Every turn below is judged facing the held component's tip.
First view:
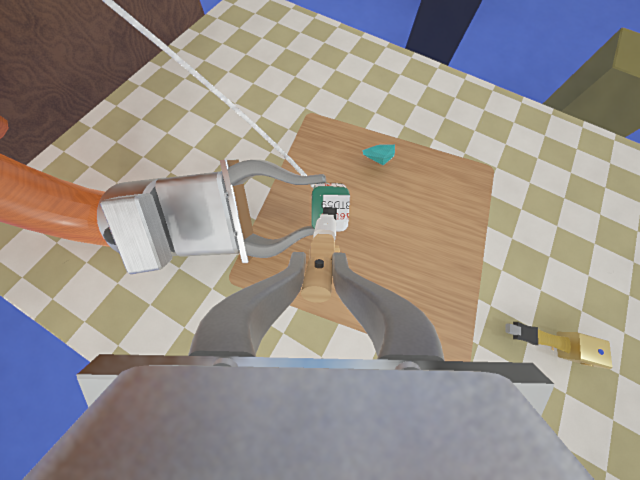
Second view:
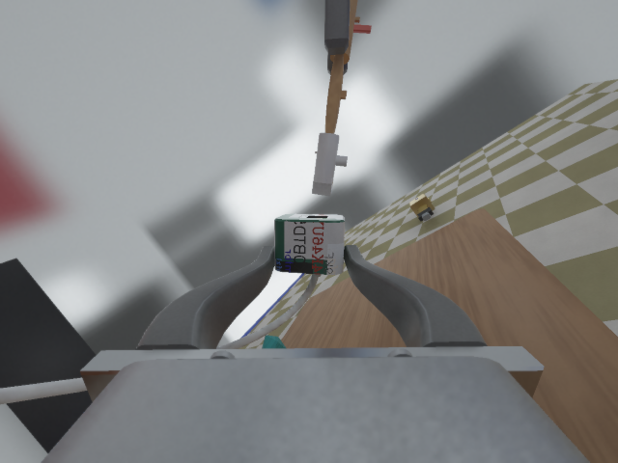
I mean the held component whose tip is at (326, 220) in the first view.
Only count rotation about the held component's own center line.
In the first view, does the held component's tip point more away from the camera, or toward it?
away
